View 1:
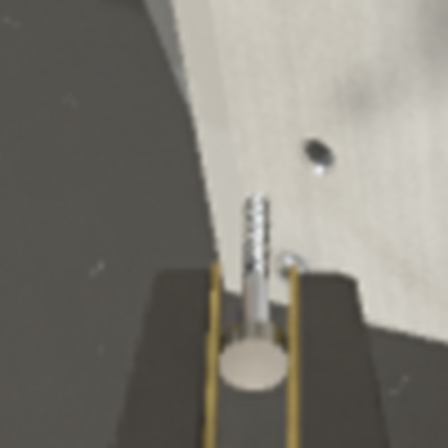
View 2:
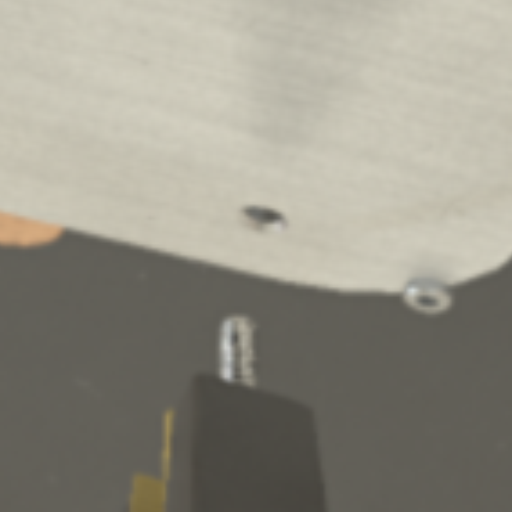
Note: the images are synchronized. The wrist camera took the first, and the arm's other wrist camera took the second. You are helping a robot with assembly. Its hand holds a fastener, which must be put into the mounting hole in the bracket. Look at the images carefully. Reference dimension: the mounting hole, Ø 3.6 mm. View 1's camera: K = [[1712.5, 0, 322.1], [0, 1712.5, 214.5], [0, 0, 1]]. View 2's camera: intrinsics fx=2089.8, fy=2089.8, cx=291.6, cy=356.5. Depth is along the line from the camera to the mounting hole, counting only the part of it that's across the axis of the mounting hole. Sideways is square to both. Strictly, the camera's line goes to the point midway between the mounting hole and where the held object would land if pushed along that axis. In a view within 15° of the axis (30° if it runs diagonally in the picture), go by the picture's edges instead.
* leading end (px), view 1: (257, 203)
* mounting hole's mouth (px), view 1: (316, 156)
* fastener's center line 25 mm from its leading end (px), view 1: (253, 363)
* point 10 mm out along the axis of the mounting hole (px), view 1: (275, 205)
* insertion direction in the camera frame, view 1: [0.45, -0.56, 0.70]
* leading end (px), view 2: (238, 329)
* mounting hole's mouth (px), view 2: (262, 219)
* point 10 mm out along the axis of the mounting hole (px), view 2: (243, 317)
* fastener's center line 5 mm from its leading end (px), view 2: (238, 364)
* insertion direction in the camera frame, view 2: [0.17, -0.90, 0.41]
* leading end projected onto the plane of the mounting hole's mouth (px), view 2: (258, 230)
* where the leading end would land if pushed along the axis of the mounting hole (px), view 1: (300, 153)
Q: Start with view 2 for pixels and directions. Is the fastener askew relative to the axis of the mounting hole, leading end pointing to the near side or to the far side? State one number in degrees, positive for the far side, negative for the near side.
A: 27
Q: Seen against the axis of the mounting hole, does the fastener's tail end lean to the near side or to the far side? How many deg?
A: near side, 27°
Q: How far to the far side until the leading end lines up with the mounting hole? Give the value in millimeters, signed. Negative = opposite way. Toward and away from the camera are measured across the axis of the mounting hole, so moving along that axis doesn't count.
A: -2.2
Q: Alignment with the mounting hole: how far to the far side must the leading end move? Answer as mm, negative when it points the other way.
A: -2.2
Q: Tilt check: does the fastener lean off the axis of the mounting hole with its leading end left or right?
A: left
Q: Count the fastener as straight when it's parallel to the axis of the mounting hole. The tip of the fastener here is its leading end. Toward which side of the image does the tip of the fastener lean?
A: Left
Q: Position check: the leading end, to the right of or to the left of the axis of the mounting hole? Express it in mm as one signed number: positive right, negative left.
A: -0.2
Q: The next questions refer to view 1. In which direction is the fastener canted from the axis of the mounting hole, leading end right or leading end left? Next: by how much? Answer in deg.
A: left, 24°
